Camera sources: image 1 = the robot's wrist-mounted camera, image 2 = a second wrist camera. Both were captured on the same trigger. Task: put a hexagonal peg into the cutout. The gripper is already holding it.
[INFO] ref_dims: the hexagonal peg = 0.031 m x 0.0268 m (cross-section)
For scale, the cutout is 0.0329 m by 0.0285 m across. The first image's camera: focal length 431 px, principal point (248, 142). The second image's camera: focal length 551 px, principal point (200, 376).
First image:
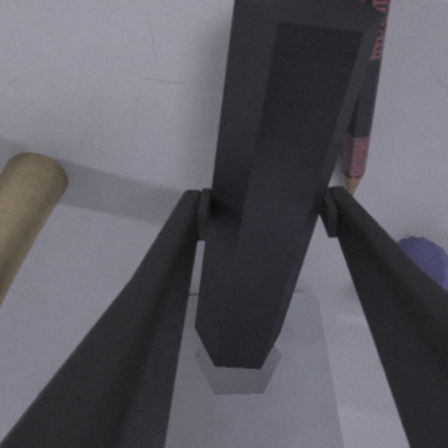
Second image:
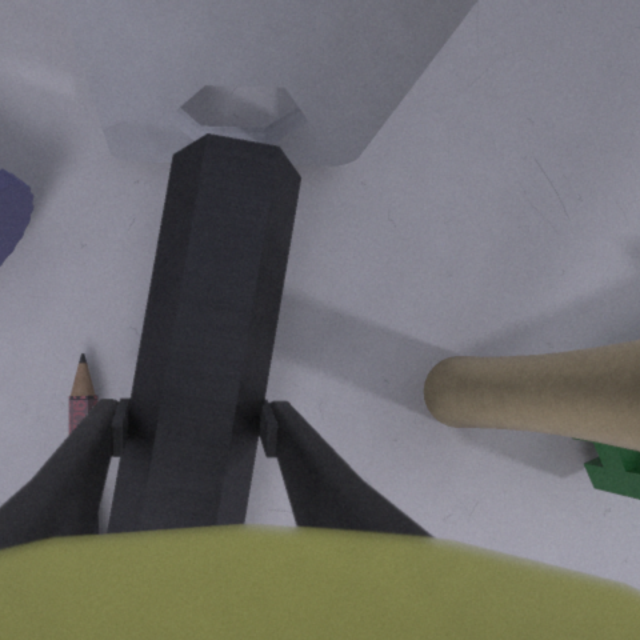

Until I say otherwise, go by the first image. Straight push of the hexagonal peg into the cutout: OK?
No. Tilt the hexagonal peg's back end 9.0° left, pivoting on its leading end. Shift the hexagonal peg 3.2 mm to the near side. Then push it straight in.
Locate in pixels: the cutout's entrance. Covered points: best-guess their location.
(239, 353)
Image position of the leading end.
(237, 330)
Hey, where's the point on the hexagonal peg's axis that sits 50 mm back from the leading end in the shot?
(259, 234)
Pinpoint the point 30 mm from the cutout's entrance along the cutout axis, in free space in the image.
(236, 302)
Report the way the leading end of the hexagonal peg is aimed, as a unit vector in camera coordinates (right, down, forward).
[-0.14, 0.81, 0.57]
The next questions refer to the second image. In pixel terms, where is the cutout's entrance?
(238, 120)
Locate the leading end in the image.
(237, 165)
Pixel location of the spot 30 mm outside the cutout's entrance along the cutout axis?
(237, 249)
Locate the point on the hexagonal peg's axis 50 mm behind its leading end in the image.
(202, 374)
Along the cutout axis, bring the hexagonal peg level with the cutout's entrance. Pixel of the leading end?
(237, 126)
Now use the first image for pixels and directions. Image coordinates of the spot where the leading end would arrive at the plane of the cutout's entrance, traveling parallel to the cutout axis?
(238, 344)
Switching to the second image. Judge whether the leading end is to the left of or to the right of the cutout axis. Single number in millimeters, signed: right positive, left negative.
-0.1
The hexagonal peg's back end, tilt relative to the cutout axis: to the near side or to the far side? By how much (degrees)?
near side, 1.7°
